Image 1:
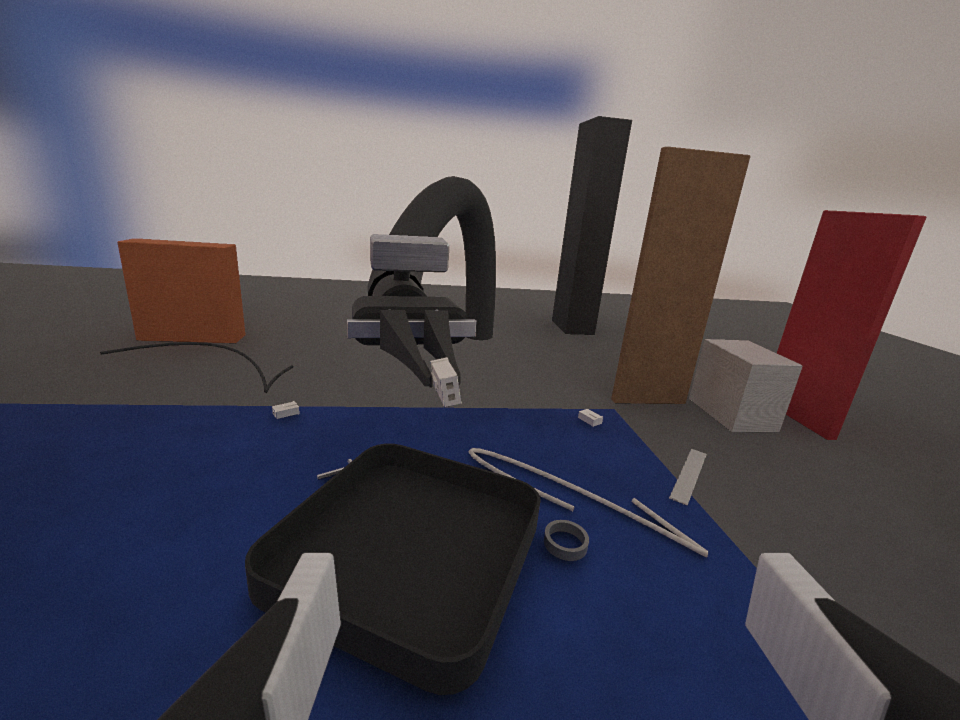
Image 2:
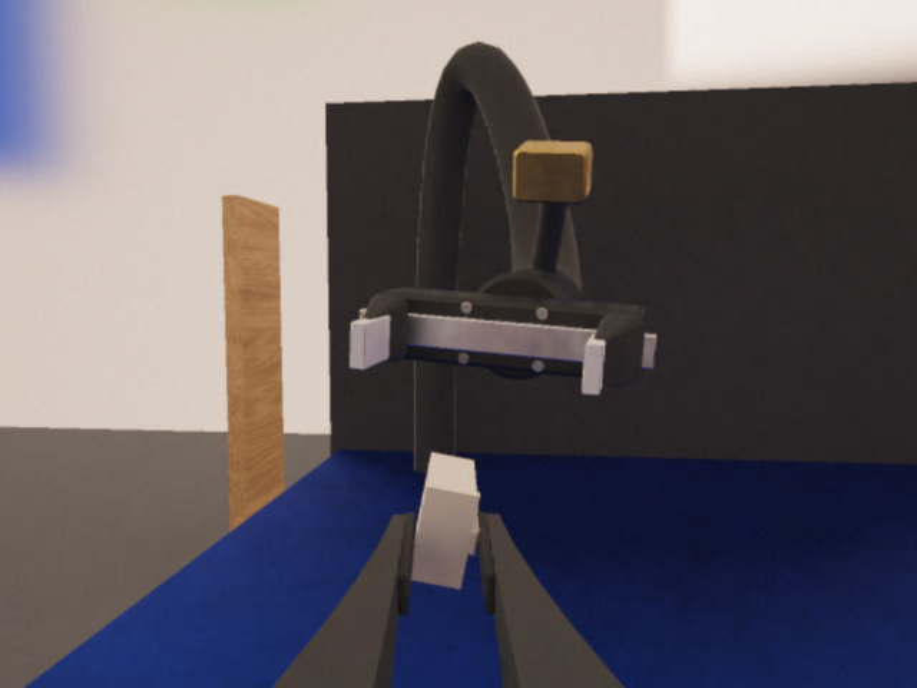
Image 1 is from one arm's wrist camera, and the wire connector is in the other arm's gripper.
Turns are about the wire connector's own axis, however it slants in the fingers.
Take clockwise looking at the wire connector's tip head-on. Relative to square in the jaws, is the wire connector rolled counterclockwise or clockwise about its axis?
counterclockwise
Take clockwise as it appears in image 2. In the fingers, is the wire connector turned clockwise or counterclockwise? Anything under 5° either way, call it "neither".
clockwise
